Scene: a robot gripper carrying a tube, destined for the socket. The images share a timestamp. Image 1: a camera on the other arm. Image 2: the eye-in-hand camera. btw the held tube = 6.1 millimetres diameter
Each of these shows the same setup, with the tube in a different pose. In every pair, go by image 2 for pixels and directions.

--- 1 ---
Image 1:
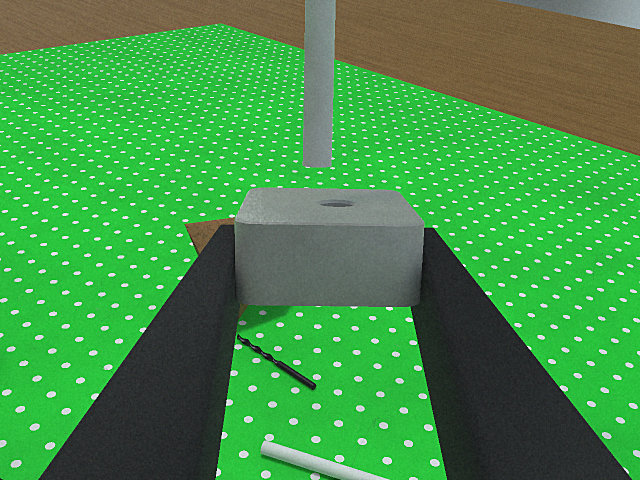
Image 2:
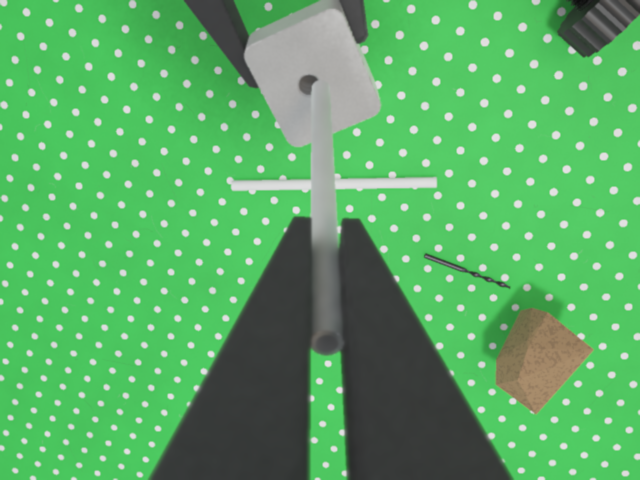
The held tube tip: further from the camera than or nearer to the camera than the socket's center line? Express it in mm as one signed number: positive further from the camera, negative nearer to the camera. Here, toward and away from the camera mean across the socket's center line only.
-1.8
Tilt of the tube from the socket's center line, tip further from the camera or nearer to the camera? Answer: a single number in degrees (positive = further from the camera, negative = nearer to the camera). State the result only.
0.0
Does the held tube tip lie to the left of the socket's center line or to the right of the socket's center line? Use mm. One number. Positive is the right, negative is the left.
+3.9
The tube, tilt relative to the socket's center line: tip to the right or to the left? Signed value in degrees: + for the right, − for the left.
0.0
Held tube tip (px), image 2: (320, 88)
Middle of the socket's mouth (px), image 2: (309, 85)
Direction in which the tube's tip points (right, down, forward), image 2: [-0.01, -0.54, 0.84]
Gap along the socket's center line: 7.9 mm

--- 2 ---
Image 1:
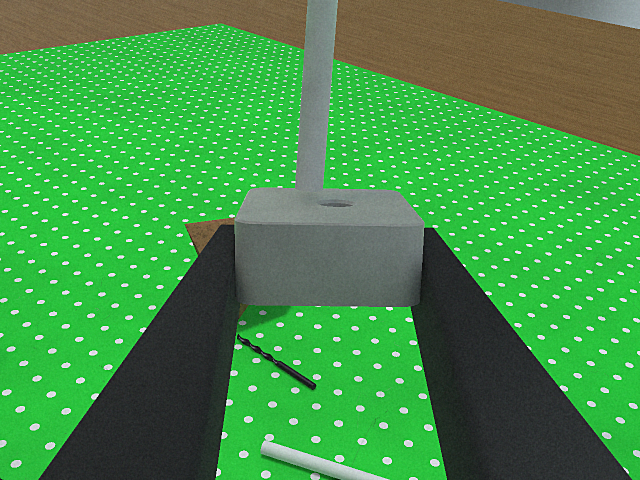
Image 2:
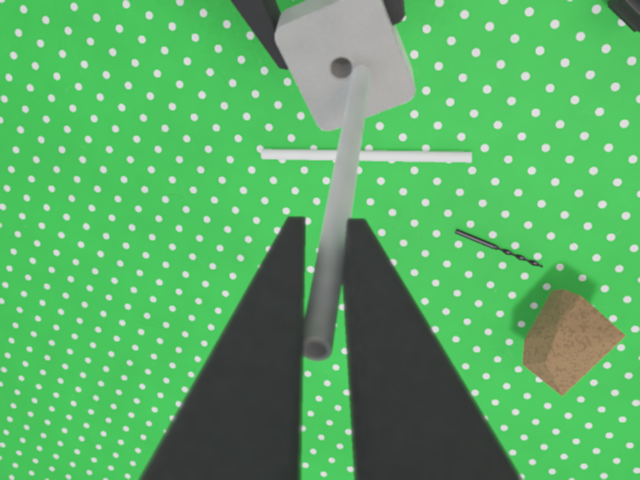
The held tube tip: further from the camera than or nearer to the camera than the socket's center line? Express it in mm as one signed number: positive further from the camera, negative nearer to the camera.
+0.5
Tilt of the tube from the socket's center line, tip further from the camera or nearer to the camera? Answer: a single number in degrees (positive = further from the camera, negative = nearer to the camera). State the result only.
+0.9
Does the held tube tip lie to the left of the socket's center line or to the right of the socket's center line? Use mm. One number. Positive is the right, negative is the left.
+6.7
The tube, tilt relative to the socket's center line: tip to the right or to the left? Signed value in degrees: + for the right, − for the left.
+3.8
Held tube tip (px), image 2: (361, 73)
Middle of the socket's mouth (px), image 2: (341, 69)
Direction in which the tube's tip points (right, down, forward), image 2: [0.11, -0.59, 0.80]
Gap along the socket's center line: 2.5 mm

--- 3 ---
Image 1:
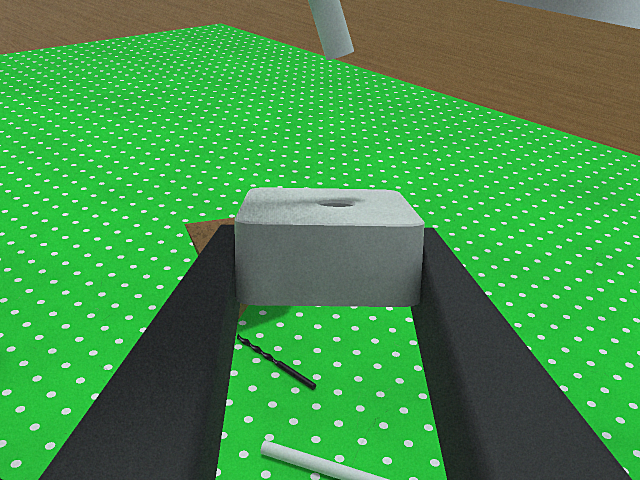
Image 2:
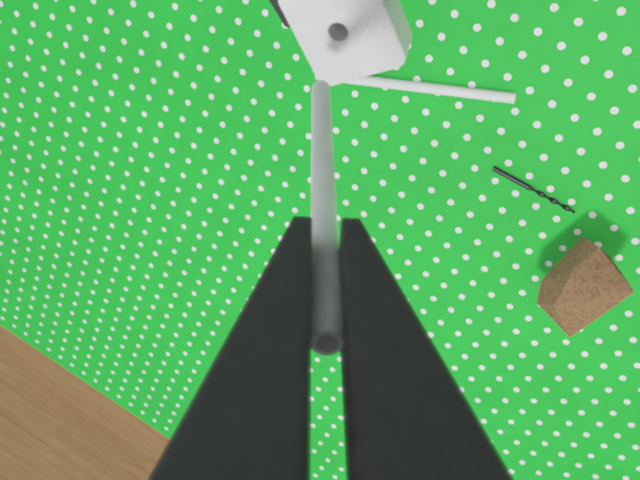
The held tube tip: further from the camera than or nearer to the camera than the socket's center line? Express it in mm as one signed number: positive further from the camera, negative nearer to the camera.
+2.5
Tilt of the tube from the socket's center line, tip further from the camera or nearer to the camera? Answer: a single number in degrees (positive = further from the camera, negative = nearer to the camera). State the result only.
+18.5
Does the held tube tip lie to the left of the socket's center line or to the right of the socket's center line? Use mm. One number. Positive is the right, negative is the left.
+2.4
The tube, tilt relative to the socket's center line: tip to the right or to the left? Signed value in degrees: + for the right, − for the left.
-8.4
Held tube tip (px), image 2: (320, 88)
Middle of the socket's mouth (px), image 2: (337, 33)
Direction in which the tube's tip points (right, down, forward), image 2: [-0.01, -0.54, 0.84]
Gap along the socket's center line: 30.5 mm
